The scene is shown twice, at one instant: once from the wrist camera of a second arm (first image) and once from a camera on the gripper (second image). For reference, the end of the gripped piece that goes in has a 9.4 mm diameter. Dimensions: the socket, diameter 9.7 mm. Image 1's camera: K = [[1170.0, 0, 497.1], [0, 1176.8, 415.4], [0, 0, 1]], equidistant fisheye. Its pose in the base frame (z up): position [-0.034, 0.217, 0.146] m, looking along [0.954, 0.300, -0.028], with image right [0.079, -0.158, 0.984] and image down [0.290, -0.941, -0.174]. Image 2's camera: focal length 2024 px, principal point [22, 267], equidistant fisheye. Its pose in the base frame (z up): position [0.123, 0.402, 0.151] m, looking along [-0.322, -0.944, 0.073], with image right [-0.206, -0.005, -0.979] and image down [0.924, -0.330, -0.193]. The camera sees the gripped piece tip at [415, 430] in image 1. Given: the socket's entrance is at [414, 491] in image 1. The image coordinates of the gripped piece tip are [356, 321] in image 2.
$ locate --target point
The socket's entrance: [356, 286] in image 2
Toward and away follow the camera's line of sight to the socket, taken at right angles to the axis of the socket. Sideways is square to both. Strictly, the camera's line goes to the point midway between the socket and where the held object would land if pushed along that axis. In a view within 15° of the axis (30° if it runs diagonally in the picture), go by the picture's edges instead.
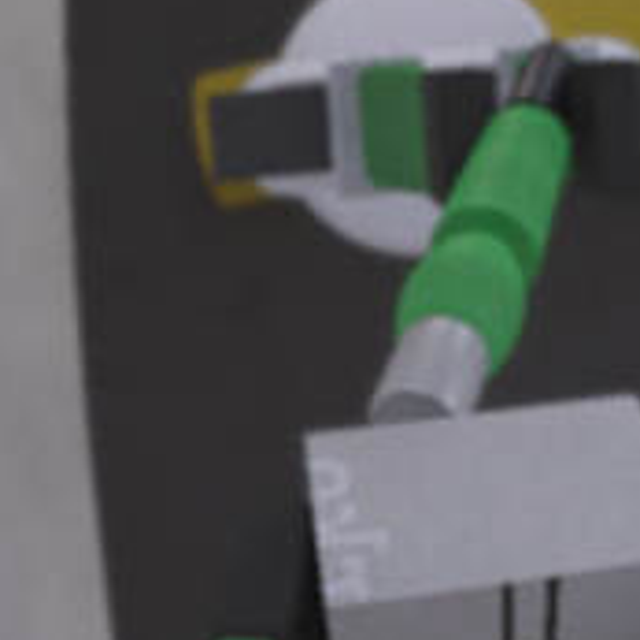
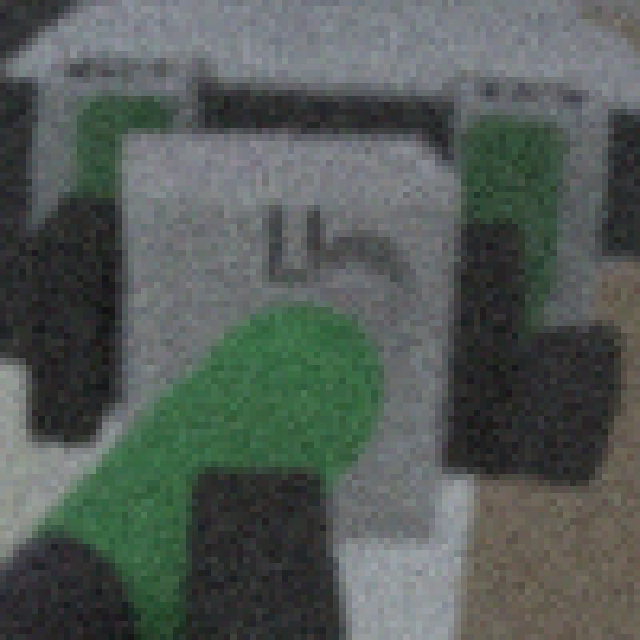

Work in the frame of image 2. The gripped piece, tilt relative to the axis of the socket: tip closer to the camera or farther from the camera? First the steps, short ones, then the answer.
Tip at [356, 321]
50 mm back along its center line: [157, 552]
If it were straight, that would be at [485, 581]
The difference has a component of 148.5 px closer to the camera
At about 15.79 px/mm, that's 148.5 / 15.79 = 9.4 mm
Its tail end leans asin(9.4 / 50) = 11° that way, so its tip points farther from the camera
So: farther

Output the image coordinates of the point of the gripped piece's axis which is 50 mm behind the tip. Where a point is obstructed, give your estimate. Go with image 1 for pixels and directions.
[507, 192]

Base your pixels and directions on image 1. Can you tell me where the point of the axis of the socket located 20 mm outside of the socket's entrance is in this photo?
[386, 363]

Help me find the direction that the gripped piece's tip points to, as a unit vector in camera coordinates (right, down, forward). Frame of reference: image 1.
[-0.18, 0.60, -0.78]

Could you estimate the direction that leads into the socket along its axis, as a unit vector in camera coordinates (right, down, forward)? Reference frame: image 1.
[0.20, 0.59, -0.78]

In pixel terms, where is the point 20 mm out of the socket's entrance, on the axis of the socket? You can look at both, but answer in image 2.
[396, 361]

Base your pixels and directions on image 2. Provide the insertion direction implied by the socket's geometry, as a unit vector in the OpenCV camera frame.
[0.01, -0.27, 0.96]

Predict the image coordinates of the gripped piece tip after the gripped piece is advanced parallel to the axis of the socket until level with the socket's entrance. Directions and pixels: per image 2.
[340, 289]

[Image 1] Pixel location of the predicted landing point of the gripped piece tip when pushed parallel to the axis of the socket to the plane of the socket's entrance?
[430, 491]
